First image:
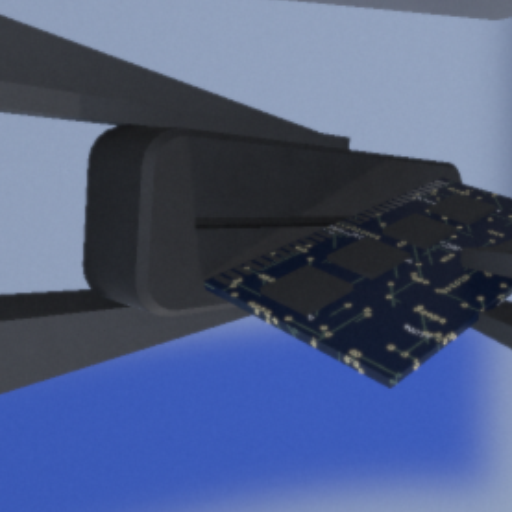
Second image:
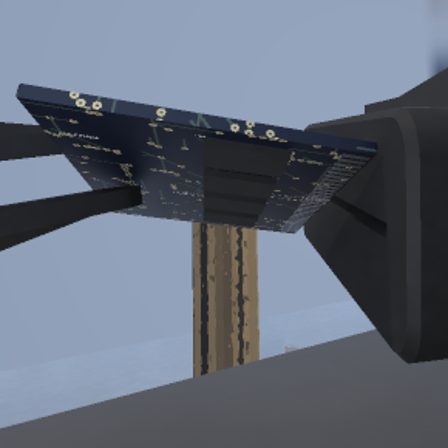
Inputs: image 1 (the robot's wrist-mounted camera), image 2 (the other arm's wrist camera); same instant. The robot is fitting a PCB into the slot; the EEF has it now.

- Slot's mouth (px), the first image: (337, 221)
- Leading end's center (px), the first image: (345, 222)
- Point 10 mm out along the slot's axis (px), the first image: (375, 227)
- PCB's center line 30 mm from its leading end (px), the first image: (470, 269)
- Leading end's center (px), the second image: (324, 202)
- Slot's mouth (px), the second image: (335, 201)
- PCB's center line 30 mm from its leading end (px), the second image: (143, 178)
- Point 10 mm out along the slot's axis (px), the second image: (278, 203)
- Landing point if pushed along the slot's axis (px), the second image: (335, 201)
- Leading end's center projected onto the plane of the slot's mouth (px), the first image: (337, 221)
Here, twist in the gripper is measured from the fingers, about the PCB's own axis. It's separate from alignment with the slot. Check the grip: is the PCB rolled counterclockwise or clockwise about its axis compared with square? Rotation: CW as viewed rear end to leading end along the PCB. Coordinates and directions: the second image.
Counterclockwise
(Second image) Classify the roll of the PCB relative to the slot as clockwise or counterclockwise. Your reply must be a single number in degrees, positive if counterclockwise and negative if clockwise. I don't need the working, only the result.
+19
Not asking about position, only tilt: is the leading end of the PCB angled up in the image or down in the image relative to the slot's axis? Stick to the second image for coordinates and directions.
Down
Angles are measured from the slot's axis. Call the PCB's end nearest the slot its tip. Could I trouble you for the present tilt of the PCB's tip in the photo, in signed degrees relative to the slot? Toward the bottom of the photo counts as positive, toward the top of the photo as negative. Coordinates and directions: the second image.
+10°
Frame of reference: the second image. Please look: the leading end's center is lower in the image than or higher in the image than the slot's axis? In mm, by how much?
0 mm
